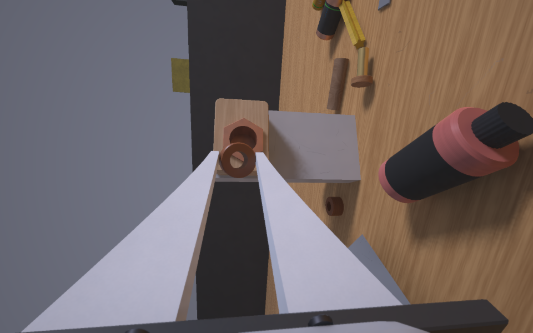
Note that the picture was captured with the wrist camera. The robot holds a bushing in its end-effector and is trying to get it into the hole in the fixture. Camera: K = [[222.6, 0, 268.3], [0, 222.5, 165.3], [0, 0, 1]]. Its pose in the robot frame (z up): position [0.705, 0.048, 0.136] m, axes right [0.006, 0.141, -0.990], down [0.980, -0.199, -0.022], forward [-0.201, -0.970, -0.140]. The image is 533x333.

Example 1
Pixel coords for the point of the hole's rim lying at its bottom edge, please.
[243, 152]
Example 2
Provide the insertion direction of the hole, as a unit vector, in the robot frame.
[0.00, -1.00, 0.00]
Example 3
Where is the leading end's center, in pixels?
[235, 159]
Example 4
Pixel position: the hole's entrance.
[243, 138]
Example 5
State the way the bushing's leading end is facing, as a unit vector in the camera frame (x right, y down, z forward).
[-0.32, -0.05, 0.95]
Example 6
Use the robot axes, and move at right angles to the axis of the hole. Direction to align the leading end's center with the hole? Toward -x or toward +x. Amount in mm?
27.9 mm -x
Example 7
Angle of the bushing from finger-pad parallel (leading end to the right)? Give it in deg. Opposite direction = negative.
-10
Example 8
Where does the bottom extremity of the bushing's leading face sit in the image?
[234, 176]
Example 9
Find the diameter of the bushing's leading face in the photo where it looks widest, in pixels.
33
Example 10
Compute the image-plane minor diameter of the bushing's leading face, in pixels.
33
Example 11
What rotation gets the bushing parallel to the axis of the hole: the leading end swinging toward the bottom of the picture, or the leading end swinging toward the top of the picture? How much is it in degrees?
14° down
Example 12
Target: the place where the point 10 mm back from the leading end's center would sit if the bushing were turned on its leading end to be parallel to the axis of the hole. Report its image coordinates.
[235, 156]
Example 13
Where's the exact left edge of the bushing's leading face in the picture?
[218, 159]
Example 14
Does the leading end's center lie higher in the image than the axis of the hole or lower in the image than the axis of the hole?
lower
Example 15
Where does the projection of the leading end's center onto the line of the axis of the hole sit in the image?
[244, 125]
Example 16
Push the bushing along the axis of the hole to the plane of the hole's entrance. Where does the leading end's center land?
[235, 168]
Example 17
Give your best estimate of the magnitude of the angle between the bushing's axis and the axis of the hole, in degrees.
18
